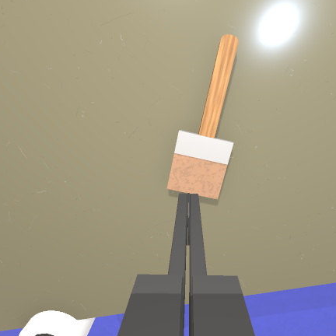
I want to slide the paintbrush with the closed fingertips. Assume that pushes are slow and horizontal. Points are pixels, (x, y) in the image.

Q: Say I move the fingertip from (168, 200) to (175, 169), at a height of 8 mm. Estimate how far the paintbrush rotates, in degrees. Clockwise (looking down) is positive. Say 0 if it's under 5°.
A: 8
